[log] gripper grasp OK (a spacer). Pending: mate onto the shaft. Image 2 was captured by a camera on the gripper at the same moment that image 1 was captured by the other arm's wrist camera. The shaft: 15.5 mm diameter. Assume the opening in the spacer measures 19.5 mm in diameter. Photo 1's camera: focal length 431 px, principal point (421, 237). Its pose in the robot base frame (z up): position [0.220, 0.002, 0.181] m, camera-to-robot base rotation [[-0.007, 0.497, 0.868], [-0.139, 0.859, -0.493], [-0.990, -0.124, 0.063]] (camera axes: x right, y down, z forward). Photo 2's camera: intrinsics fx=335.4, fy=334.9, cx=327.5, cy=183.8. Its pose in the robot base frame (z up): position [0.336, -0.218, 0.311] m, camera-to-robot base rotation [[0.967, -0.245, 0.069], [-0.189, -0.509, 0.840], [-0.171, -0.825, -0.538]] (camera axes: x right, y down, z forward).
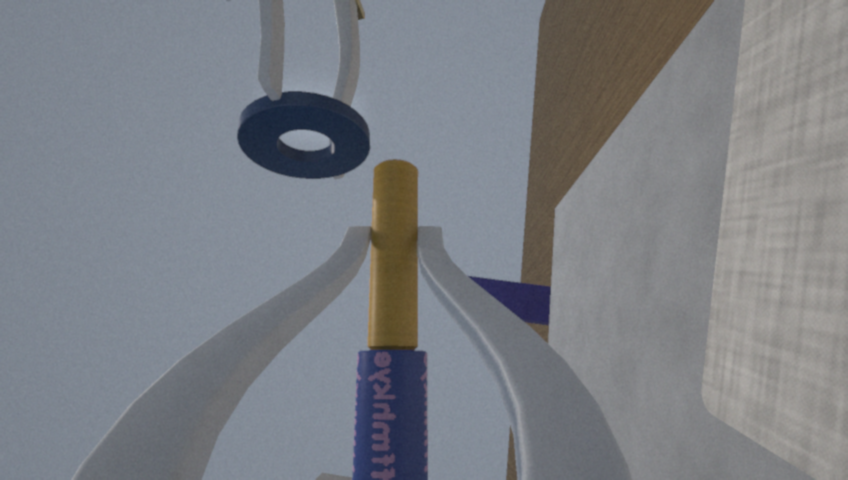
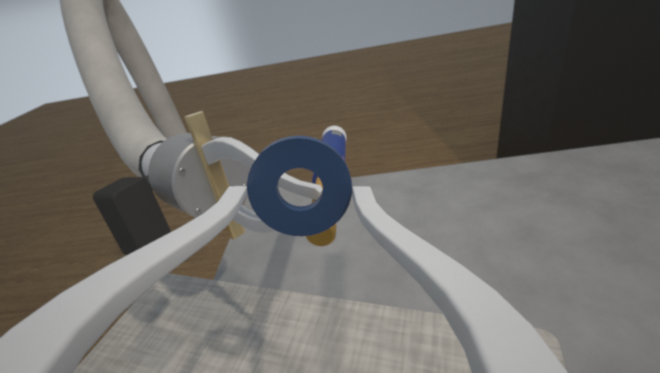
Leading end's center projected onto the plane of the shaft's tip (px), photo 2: (302, 179)
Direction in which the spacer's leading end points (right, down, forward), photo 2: [-0.02, -0.35, 0.94]
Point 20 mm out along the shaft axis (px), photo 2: (316, 261)
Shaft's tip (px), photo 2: (320, 235)
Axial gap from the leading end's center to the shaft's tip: 6.9 mm
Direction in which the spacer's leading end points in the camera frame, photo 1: [0.08, 0.92, -0.38]
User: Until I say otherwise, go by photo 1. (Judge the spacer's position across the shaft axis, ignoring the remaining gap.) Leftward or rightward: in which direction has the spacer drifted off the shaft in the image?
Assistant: Leftward
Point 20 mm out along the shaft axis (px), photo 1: (396, 117)
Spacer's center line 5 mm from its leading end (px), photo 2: (299, 189)
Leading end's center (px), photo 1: (306, 147)
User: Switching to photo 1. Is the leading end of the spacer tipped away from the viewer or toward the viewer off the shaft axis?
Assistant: Toward
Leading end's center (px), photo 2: (300, 185)
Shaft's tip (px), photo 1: (396, 167)
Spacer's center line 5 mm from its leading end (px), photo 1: (306, 135)
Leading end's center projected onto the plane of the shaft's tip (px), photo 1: (304, 165)
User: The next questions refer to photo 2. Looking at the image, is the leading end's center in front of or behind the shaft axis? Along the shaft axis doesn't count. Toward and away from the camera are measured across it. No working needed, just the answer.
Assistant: In front
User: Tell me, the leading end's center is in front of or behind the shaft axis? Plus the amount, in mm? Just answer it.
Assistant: In front, 28.2 mm
